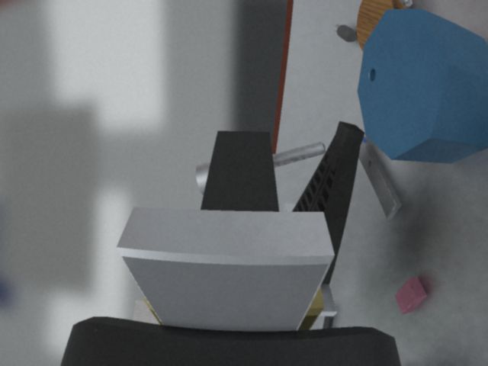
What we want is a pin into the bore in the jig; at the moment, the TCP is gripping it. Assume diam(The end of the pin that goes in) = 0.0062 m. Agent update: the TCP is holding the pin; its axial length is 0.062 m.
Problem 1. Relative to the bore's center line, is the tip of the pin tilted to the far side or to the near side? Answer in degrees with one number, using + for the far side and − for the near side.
-3
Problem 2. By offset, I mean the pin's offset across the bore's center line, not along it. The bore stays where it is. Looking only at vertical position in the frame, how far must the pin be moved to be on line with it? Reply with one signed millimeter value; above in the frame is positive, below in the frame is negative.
+39.6 mm
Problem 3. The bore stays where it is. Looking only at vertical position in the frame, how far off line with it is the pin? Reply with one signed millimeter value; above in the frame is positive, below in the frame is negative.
-39.6 mm
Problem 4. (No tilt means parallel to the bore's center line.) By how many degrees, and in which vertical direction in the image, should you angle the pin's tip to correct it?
18° down
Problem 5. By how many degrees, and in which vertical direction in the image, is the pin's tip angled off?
18° up
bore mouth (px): (371, 74)
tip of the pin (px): (324, 147)
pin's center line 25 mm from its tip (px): (274, 160)
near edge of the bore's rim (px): (374, 74)
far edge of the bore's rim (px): (368, 75)
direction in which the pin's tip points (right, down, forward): [0.96, -0.27, -0.09]
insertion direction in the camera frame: [1.00, 0.01, 0.06]
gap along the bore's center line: 29.4 mm
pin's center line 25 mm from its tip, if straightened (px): (273, 145)
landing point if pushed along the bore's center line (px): (375, 150)
